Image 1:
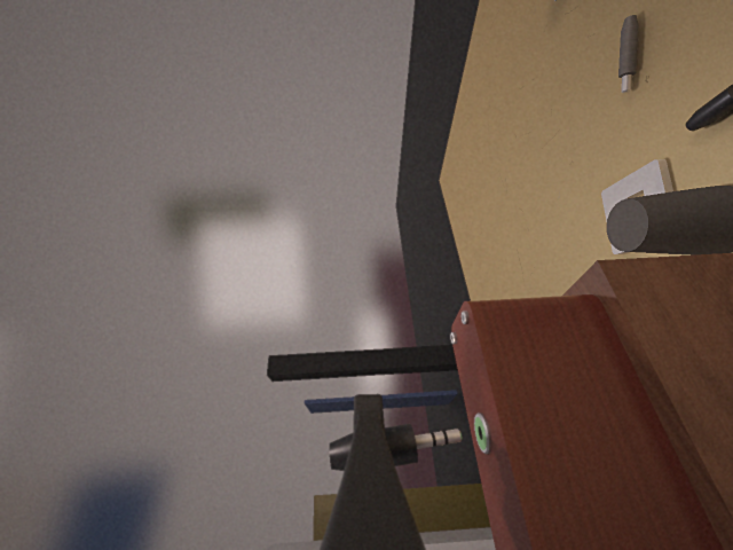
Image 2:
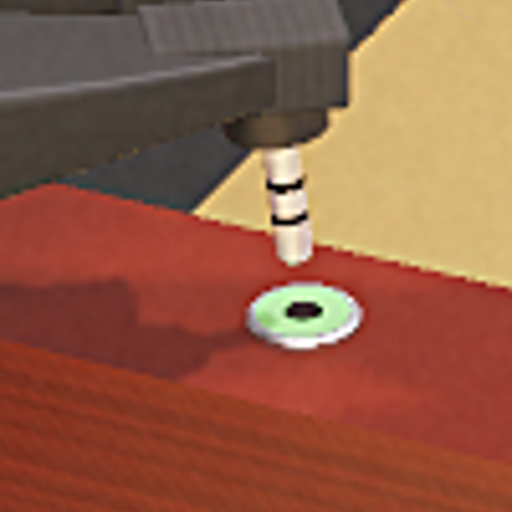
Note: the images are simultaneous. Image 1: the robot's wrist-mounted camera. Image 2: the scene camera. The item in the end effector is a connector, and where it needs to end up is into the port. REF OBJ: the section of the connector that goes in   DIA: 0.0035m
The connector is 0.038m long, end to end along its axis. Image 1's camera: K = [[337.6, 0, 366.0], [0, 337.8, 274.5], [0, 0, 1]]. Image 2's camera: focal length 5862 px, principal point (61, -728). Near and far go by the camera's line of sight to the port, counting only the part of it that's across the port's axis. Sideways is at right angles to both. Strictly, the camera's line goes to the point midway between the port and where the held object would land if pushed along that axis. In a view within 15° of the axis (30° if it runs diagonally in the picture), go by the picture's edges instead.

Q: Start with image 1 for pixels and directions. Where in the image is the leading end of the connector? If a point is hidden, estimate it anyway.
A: (460, 435)
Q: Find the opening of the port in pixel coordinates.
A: (480, 433)
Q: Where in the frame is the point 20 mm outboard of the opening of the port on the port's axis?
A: (412, 437)
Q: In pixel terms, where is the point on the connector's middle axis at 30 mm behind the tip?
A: (358, 451)
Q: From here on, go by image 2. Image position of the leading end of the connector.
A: (295, 256)
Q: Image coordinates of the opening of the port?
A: (302, 311)
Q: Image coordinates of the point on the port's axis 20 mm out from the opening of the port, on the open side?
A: (293, 125)
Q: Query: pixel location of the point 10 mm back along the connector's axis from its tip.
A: (282, 162)
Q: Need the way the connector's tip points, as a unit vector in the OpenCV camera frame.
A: [0.14, 0.94, 0.32]
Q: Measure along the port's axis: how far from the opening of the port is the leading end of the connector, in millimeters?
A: 6.1 mm
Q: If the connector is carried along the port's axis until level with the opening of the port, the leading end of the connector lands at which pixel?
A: (298, 313)
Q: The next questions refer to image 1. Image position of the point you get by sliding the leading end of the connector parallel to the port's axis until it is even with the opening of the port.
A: (481, 433)
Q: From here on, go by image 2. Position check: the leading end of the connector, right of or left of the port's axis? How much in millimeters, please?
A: left, 0.4 mm
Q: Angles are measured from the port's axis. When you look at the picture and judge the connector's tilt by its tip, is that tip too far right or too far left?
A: The tip is too far right.
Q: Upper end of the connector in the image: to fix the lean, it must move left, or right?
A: right
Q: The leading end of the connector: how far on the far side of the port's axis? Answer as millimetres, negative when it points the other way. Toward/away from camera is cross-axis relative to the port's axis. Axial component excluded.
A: -0.3
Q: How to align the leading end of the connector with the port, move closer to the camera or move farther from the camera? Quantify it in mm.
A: farther, 0.3 mm
